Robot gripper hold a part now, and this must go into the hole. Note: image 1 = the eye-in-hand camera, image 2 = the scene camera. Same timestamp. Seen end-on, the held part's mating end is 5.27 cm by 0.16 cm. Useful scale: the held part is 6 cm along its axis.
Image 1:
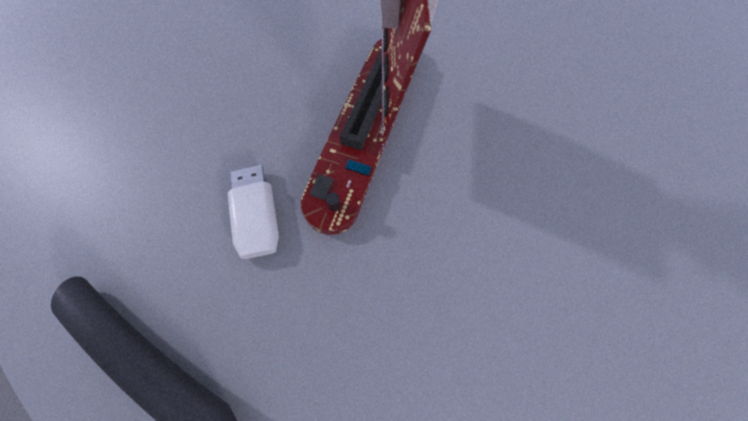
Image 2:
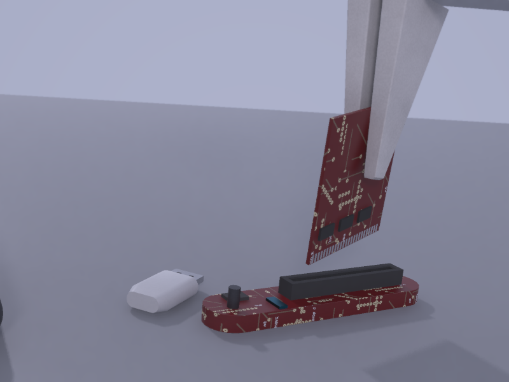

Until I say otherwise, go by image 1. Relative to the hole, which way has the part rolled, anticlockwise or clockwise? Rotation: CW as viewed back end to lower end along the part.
Anticlockwise
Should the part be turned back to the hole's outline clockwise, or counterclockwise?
clockwise
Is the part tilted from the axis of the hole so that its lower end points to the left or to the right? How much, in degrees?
Left, 7°
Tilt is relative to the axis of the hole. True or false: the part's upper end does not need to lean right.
true
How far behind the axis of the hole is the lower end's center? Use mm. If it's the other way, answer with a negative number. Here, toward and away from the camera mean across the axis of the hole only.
-7.8
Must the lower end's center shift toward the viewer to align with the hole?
No
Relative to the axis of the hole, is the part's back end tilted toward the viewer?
Yes
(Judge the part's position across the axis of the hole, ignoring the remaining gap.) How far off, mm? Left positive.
-3.5 mm
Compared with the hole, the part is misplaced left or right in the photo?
Right
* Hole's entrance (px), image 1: x=375, y=84
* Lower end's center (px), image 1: x=384, y=77
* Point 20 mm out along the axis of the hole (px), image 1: x=376, y=53
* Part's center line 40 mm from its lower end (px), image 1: x=404, y=8
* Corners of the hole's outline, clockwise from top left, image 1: x=390, y=42, x=397, y=44, x=356, y=134, x=349, y=132
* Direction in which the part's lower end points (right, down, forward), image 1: [-0.13, 0.22, 0.97]
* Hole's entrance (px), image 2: x=343, y=273
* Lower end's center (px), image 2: x=344, y=246
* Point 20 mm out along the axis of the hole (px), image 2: x=349, y=228
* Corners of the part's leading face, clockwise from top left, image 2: x=306, y=263, x=374, y=229, x=377, y=231, x=309, y=265
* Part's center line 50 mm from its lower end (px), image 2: x=365, y=132
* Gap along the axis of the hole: 14.2 mm
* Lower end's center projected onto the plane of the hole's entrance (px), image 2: x=339, y=278
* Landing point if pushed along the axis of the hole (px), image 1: x=382, y=98
